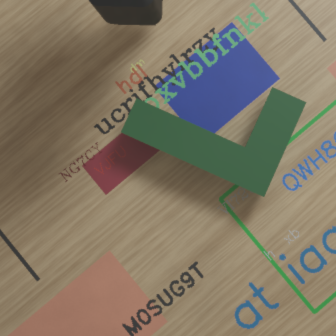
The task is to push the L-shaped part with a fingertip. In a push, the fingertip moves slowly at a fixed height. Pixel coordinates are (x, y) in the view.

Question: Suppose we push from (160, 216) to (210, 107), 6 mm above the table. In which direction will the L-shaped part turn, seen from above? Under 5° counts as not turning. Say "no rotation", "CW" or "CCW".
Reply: CW
